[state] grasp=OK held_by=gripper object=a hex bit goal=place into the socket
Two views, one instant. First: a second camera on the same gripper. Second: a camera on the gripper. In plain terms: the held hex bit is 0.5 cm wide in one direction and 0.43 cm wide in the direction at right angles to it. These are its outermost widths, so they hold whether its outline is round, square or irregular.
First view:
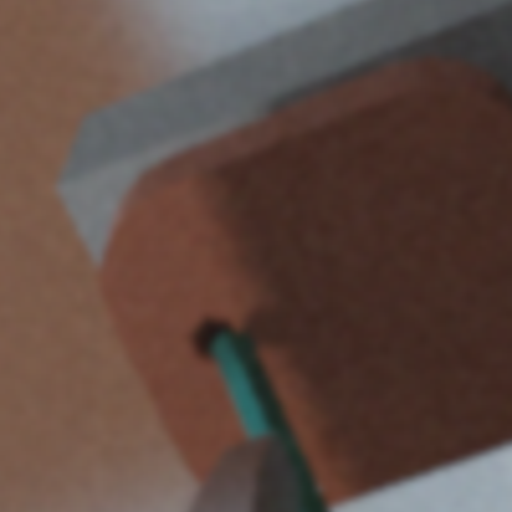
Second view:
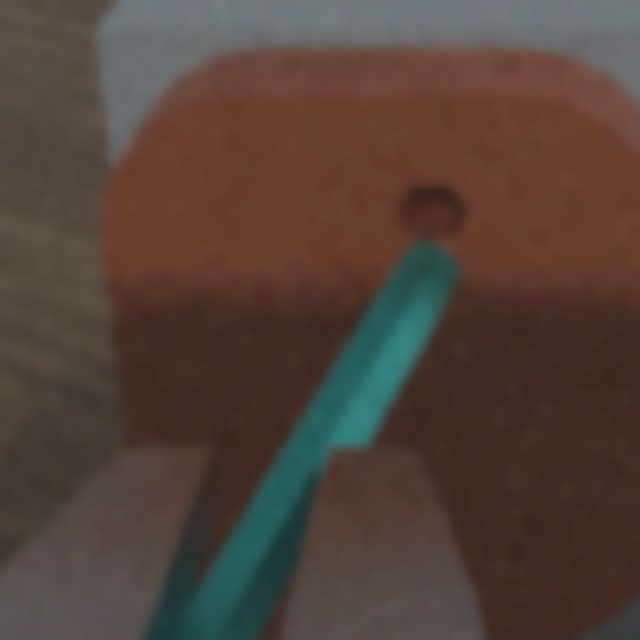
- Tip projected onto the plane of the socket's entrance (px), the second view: (435, 243)
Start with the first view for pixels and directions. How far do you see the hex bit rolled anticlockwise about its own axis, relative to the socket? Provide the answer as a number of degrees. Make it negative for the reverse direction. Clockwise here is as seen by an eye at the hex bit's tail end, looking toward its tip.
0.0
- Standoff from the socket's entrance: 3 mm
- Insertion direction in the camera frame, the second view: [0.00, -0.41, 0.91]
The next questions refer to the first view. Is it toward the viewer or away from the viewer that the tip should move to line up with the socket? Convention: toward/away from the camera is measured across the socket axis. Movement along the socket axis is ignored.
Away
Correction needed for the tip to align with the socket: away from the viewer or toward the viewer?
Away
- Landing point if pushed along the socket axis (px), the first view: (234, 331)
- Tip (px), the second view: (432, 263)
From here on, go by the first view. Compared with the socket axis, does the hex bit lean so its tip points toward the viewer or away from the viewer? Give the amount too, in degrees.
Toward, 8.9°
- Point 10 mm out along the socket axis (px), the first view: (212, 382)
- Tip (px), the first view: (232, 345)
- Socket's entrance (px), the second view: (431, 217)
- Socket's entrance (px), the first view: (216, 340)
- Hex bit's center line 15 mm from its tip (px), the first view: (270, 431)
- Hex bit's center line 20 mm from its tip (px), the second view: (325, 445)
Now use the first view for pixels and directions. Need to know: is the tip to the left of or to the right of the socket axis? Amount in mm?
Right, 2 mm
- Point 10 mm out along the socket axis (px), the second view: (420, 277)
